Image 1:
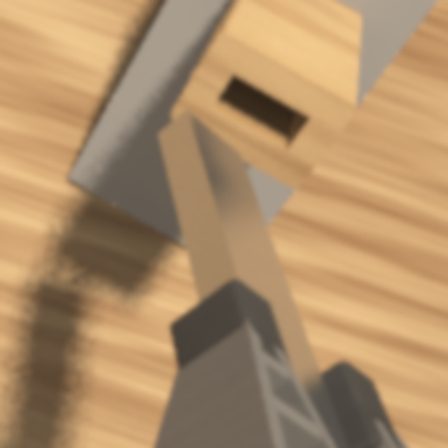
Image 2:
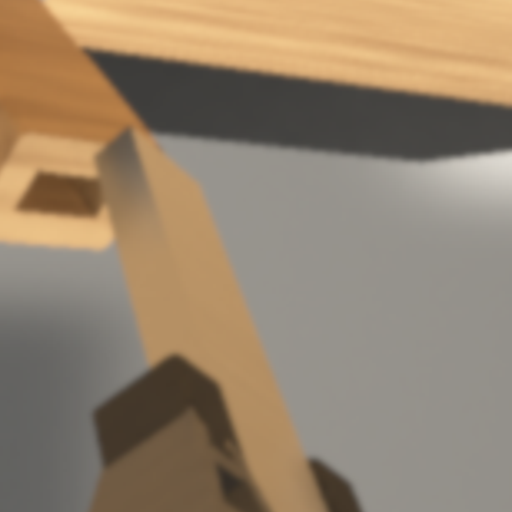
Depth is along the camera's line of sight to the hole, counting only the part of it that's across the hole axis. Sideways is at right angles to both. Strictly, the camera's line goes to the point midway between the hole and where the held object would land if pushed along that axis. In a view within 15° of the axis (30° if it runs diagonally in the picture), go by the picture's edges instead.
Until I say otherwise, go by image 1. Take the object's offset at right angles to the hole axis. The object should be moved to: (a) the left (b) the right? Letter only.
b
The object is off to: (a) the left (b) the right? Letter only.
a
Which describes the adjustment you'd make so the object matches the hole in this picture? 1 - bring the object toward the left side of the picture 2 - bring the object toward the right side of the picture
2
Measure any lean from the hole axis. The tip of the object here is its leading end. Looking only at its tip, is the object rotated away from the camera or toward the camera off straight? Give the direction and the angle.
Toward the camera, 5°
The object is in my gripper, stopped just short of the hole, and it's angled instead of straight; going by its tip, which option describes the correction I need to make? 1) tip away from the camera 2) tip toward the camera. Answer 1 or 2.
1
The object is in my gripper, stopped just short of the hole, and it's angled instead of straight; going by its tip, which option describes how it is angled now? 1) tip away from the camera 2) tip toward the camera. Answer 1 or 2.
2
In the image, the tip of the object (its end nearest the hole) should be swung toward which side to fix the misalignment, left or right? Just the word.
right
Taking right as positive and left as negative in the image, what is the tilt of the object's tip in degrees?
-21°
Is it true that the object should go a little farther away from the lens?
No
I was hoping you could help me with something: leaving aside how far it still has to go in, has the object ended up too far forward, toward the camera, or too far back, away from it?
back
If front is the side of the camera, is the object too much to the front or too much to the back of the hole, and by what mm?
Too much to the back, 8 mm.
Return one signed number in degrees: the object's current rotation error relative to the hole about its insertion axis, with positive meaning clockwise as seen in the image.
19
